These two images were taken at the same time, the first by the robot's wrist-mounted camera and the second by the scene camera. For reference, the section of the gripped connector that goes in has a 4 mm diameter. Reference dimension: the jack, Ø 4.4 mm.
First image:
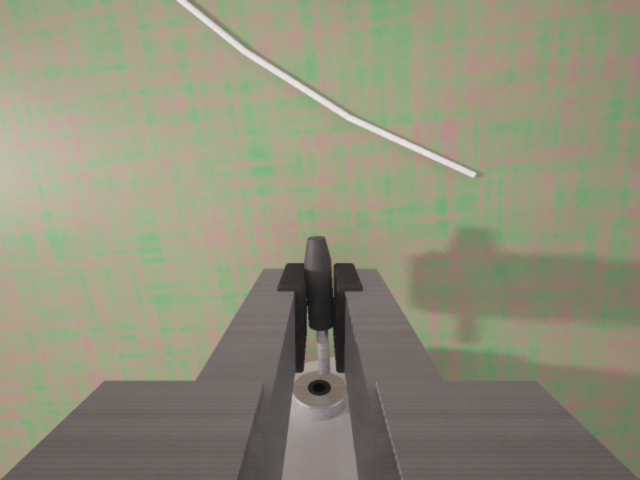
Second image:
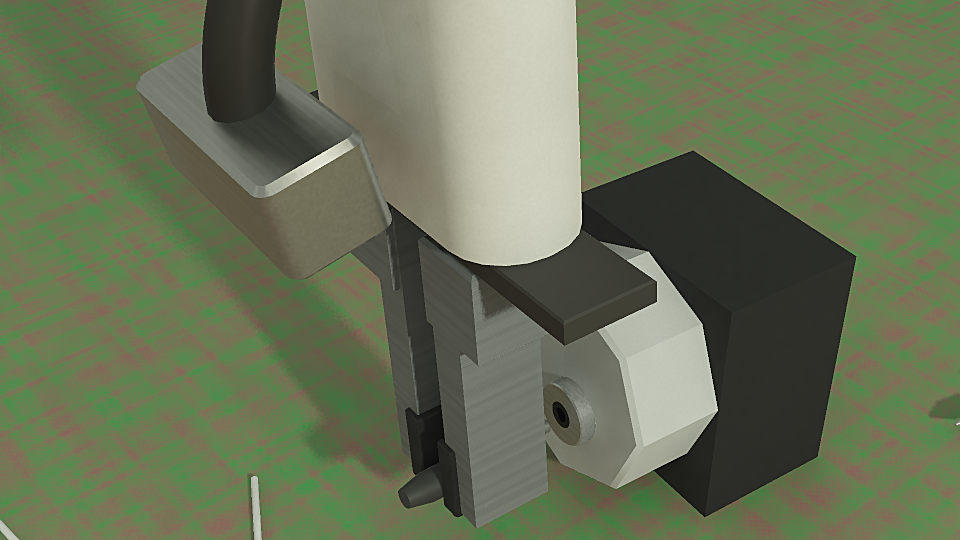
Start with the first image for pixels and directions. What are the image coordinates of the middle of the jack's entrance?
(319, 387)

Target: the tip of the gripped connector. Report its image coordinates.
(324, 373)

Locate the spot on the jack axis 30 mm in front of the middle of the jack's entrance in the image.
(319, 302)

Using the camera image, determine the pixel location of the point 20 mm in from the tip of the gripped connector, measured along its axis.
(321, 318)

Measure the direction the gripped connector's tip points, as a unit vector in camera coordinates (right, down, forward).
[0.06, 0.97, 0.24]

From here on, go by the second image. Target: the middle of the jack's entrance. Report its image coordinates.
(560, 414)

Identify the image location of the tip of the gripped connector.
(547, 424)

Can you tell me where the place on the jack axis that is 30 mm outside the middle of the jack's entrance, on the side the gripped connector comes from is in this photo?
(467, 458)

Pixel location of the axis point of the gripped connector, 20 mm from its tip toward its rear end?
(488, 455)

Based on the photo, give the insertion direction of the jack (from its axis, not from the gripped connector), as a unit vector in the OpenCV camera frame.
[0.83, -0.33, 0.45]

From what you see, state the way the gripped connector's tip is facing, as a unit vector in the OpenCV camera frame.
[0.80, -0.35, 0.49]

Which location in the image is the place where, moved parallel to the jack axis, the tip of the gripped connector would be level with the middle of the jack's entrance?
(556, 420)

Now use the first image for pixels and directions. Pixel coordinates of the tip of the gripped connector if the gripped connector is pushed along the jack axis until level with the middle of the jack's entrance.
(324, 381)

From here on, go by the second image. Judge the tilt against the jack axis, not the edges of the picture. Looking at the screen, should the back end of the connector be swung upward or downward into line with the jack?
upward

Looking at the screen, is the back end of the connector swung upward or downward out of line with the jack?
downward

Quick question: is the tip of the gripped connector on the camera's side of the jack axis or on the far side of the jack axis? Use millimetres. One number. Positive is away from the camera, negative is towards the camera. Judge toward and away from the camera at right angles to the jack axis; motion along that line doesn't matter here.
3

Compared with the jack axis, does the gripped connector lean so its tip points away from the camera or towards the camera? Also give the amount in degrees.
2° away

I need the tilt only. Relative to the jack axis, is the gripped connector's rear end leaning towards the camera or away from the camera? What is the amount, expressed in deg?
2° towards

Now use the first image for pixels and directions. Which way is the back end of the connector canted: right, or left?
It's canted left.

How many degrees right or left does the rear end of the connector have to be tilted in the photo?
3° right.

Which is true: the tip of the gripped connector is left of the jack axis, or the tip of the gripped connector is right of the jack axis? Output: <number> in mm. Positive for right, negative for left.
2
